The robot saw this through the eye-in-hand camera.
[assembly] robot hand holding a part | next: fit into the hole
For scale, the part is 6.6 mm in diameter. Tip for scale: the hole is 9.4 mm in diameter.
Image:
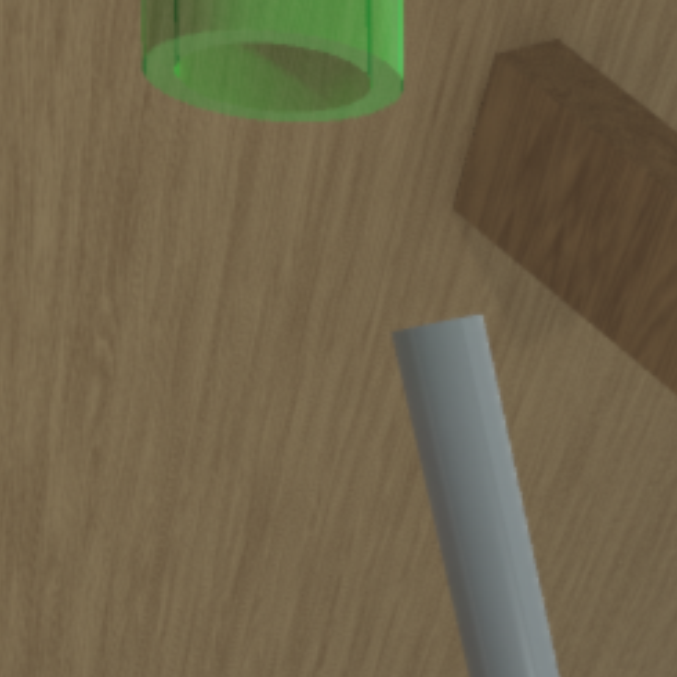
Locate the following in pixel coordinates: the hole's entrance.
(274, 79)

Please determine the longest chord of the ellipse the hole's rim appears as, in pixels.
197 px

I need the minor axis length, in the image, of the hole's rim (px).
67 px

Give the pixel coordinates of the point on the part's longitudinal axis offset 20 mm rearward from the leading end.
(496, 598)

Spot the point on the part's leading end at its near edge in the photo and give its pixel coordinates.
(440, 321)

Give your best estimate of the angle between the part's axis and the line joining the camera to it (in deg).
88.9 degrees

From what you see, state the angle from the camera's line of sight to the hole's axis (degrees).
71.0 degrees

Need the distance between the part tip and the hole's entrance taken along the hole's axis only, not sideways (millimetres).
3.9 mm

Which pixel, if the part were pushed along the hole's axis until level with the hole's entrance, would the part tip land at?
(436, 268)

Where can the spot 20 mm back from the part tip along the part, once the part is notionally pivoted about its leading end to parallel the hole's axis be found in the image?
(438, 606)

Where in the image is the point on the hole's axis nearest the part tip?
(275, 159)

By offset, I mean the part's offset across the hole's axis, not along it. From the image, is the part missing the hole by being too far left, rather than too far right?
No

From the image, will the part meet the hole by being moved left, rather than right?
Yes

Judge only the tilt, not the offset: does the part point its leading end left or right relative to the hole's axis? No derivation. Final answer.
left

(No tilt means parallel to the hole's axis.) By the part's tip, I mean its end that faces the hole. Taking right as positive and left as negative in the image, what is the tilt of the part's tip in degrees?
-12.8°

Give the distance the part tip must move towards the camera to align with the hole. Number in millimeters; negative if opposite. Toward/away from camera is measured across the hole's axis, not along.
36.1

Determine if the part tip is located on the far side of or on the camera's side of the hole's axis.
far side

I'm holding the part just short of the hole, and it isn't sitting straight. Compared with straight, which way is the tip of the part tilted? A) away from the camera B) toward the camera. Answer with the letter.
B
